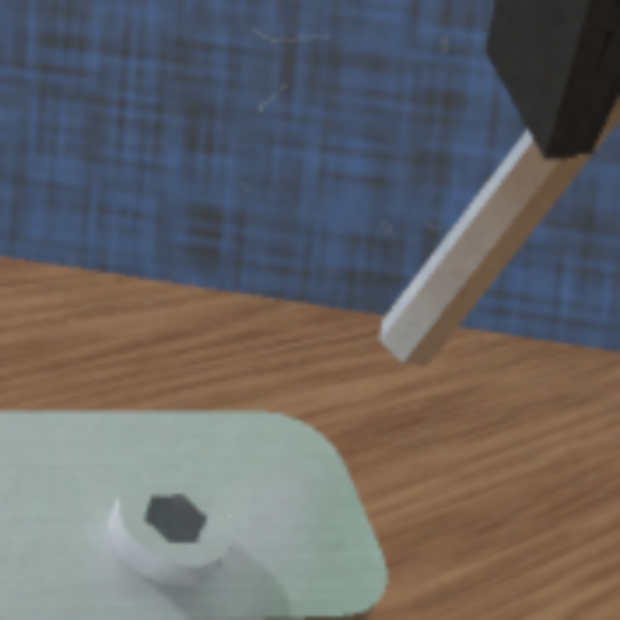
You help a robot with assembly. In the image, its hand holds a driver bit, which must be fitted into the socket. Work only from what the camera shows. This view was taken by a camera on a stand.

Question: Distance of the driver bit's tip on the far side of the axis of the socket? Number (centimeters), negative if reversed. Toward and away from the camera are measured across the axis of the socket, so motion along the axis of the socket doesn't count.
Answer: 3.4
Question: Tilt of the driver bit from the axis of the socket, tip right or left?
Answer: Left
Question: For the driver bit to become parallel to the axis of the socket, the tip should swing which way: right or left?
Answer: Right
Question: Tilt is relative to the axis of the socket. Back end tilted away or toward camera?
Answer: away
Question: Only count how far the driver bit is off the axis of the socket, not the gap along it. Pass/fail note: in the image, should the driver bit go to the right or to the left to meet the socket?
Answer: To the left
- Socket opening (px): (176, 518)
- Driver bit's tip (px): (402, 346)
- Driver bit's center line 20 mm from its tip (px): (487, 236)
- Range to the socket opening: 35.5 cm
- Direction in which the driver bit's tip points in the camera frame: [-0.54, 0.59, 0.60]
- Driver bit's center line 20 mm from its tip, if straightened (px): (465, 234)
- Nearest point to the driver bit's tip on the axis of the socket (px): (209, 455)
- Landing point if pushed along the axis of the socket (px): (368, 407)
